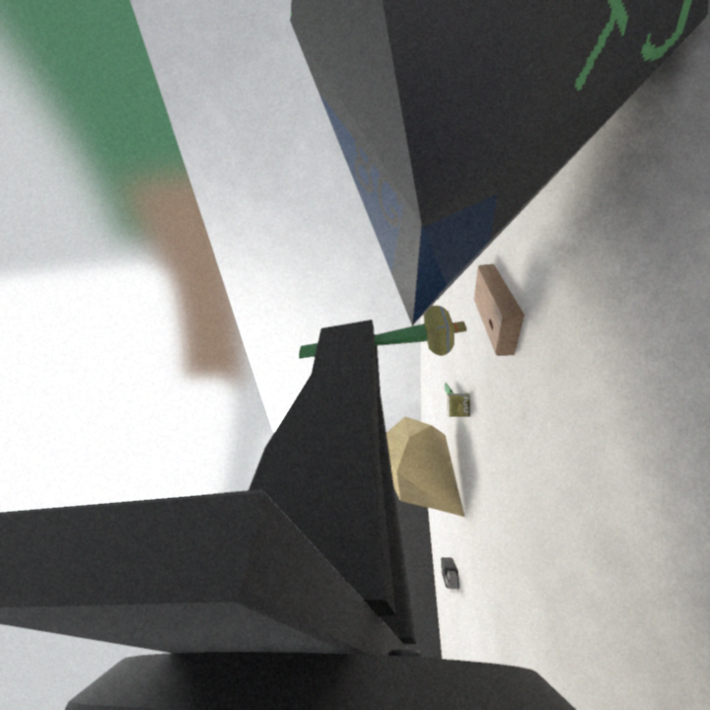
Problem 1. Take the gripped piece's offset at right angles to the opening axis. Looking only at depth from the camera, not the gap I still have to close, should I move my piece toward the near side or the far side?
Toward the near side.
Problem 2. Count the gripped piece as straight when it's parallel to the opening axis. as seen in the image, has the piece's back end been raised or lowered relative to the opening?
it's been lowered.
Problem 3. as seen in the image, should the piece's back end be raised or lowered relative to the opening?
it should be raised.
